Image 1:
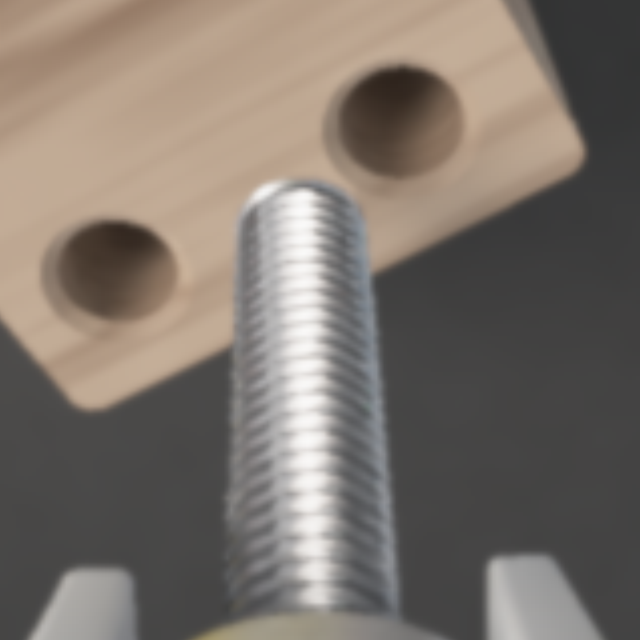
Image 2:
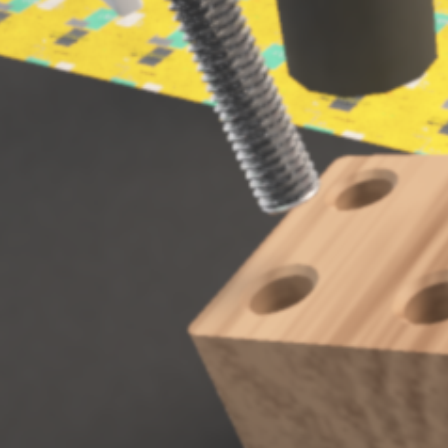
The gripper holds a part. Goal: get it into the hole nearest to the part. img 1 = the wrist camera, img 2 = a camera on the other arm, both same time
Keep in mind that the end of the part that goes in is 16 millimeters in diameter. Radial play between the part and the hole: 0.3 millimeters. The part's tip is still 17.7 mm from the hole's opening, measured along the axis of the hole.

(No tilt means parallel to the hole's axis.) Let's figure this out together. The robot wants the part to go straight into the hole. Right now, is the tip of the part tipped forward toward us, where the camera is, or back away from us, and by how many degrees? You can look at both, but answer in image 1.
Forward toward us, 7.5 degrees.
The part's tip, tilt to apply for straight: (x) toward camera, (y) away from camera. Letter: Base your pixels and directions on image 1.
y
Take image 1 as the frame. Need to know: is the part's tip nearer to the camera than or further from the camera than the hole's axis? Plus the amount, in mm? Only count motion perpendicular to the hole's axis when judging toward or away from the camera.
Further, 2.9 mm
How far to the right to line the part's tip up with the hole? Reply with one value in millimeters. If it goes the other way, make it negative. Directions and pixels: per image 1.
+13.4
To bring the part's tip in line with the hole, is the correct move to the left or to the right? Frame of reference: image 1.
Right
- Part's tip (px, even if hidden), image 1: (301, 226)
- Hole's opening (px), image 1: (402, 130)
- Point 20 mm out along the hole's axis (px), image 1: (413, 206)
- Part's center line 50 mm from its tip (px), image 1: (310, 555)
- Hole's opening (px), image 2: (278, 288)
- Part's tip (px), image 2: (292, 198)
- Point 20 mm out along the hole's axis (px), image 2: (250, 221)
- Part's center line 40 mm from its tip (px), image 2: (224, 49)
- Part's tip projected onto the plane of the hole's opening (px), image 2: (315, 257)
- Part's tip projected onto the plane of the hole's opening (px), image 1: (300, 158)
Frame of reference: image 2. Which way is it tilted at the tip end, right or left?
right
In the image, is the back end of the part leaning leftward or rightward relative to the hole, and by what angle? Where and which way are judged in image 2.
Leftward, 2.6°
